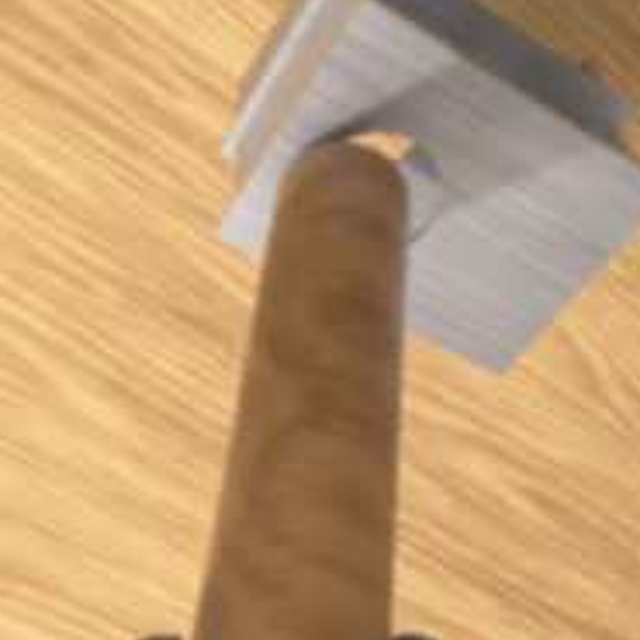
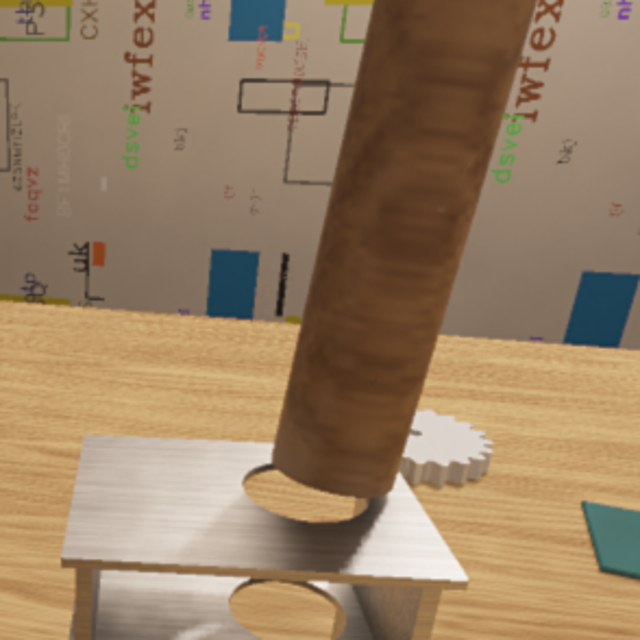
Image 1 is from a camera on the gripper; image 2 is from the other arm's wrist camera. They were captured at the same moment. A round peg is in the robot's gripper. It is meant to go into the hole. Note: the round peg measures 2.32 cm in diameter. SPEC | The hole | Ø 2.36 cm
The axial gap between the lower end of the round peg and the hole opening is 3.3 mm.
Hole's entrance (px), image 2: [304, 489]
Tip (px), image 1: [342, 205]
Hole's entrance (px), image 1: [374, 197]
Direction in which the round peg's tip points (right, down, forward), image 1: [0.10, -0.73, 0.67]
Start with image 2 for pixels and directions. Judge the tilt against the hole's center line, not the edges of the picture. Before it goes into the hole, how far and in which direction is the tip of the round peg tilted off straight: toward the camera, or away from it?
4° toward the camera
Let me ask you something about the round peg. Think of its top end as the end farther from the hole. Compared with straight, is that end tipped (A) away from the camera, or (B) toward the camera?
A
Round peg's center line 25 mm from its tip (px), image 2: [363, 345]
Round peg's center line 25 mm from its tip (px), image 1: [332, 289]
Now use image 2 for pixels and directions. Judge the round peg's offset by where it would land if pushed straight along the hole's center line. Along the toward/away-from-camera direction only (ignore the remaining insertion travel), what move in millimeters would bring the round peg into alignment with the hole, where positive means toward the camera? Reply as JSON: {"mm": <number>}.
{"mm": 3.8}
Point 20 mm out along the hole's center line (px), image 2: [318, 392]
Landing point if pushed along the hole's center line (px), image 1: [341, 194]
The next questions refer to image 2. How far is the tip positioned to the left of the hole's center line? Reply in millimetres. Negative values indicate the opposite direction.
-4.3
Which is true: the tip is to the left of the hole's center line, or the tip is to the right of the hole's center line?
Right
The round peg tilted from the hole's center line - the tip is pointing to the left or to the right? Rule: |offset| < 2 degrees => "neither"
Left
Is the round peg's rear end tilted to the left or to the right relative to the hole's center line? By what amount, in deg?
5 degrees right
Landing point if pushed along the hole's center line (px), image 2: [328, 484]
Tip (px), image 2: [331, 469]
